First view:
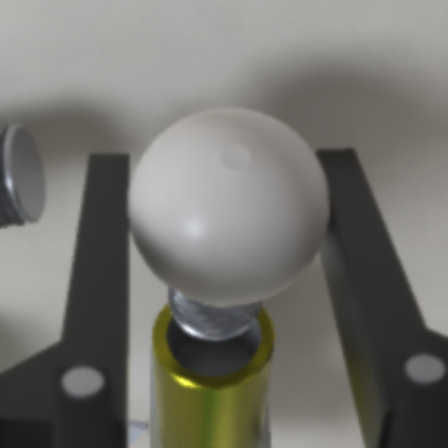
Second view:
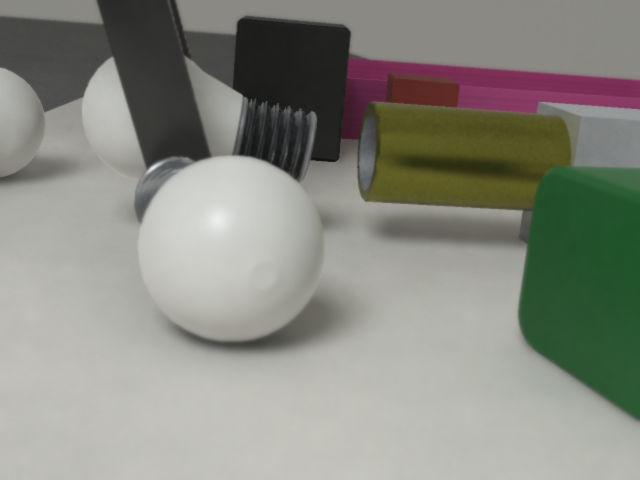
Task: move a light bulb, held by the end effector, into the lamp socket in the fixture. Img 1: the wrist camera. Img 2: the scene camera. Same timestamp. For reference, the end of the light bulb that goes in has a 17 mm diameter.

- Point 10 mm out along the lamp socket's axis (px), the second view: (324, 148)
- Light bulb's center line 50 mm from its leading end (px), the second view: (86, 101)
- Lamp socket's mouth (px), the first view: (213, 335)
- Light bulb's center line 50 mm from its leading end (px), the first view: (235, 159)
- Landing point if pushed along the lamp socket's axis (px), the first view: (213, 335)
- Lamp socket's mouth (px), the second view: (367, 151)
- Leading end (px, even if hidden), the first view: (215, 298)
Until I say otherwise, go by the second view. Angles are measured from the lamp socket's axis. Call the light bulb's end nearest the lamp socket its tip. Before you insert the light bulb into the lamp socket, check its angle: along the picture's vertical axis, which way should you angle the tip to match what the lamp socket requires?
Up
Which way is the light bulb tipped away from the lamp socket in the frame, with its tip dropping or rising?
dropping
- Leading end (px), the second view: (308, 147)
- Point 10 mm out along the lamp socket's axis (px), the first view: (214, 309)
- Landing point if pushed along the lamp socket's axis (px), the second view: (367, 151)
